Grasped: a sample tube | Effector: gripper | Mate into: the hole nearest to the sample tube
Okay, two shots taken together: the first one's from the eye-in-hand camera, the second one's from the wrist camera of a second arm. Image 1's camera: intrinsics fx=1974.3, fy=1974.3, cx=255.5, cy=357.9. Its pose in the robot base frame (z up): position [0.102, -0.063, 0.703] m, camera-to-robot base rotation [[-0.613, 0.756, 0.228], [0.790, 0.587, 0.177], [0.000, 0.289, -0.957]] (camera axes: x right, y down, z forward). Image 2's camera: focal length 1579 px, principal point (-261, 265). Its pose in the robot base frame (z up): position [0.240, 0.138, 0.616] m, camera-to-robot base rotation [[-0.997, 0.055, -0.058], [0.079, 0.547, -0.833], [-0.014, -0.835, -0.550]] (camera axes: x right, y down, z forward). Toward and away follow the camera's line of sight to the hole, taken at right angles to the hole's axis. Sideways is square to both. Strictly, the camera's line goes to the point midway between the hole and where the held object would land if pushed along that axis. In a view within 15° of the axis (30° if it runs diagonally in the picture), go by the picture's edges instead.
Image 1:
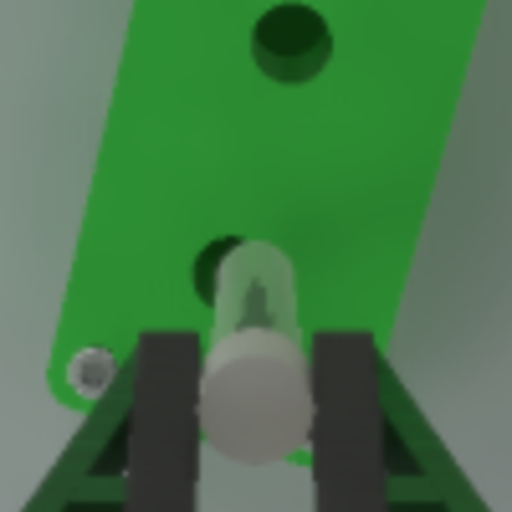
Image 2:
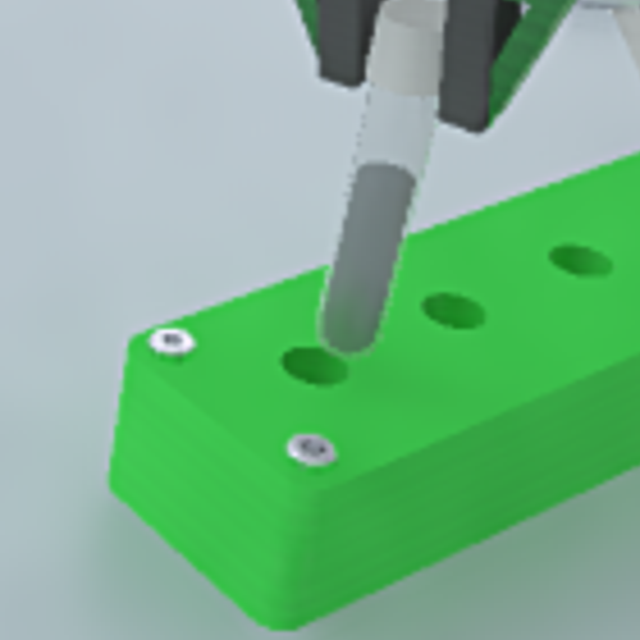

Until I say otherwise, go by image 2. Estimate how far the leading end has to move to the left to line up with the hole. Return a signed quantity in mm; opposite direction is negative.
+3

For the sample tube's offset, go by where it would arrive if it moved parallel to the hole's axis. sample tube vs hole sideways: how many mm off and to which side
3 mm, right

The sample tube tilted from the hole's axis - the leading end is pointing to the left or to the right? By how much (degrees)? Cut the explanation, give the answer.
0°
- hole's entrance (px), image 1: (231, 274)
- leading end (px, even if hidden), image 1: (256, 270)
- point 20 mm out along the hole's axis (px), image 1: (229, 322)
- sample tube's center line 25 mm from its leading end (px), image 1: (256, 330)
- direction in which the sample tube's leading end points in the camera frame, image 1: [0.00, -0.29, 0.96]
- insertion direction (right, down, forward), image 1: [0.00, -0.29, 0.96]
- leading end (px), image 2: (342, 353)
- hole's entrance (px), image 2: (315, 365)
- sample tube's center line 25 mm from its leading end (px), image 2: (380, 197)
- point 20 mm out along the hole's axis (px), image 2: (343, 244)
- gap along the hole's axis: 3 mm
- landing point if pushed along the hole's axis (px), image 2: (338, 370)
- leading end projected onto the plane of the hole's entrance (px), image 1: (256, 263)
